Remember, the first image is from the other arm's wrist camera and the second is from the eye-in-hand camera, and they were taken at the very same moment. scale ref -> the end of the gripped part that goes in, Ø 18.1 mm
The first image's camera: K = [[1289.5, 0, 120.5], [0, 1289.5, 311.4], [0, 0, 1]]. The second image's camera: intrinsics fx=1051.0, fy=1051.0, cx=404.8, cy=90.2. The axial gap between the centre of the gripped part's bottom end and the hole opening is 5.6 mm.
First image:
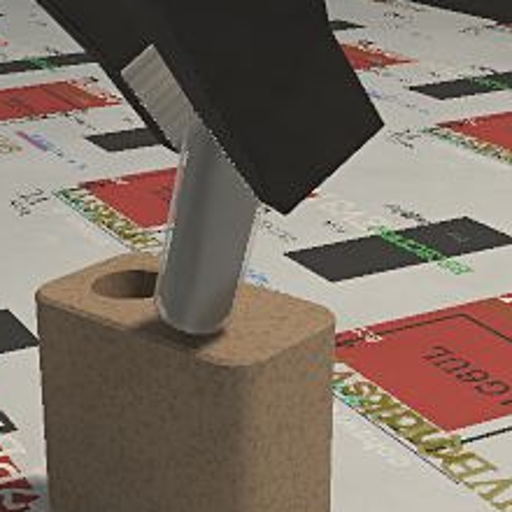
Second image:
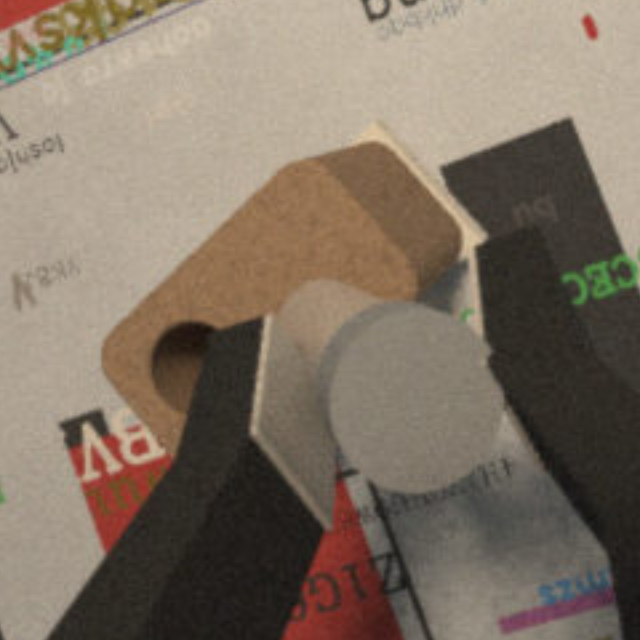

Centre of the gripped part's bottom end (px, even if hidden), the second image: (323, 326)
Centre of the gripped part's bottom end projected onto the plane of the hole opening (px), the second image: (331, 319)
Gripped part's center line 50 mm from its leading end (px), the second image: (372, 364)
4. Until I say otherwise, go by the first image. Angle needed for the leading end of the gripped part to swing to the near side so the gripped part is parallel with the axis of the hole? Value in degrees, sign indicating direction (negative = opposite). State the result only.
25
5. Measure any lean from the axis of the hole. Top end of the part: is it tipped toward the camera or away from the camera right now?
toward
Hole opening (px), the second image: (193, 370)
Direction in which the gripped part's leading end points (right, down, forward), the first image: [-0.11, 0.67, 0.73]
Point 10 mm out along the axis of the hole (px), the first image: (130, 242)
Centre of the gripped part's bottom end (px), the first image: (194, 305)
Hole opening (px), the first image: (132, 282)
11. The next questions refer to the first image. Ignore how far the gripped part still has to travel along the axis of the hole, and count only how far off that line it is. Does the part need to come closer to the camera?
No.
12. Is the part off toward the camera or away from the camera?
toward the camera
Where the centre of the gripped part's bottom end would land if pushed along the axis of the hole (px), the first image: (195, 329)
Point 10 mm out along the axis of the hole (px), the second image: (172, 385)
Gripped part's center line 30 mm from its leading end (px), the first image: (217, 203)
